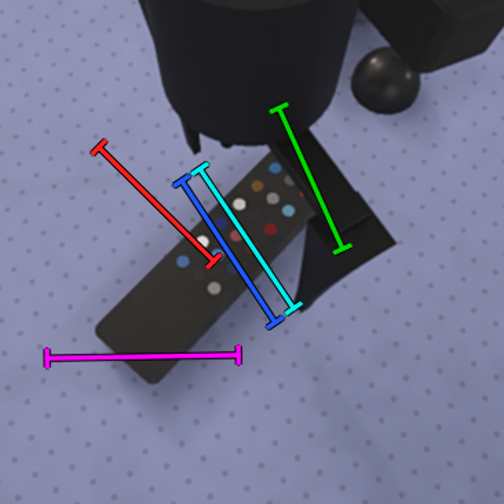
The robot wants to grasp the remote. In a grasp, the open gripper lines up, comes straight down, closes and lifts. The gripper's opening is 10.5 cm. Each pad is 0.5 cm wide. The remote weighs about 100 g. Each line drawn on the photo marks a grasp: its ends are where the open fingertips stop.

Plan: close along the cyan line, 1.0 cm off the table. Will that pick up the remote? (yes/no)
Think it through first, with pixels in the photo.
Open fingertips: (199, 168) and (293, 308)
Way in: clear.
The fingers overlap it by 0.8 cm from their tips.
Width at the pads: 4.6 cm
Once gripped, the pads press on it about 15° from head-on.
Weight: about 100 g
Center of mass: (222, 256), 1.8 cm horizontally from the middle of where it's gripped
The pads can hold that.
Answer: yes
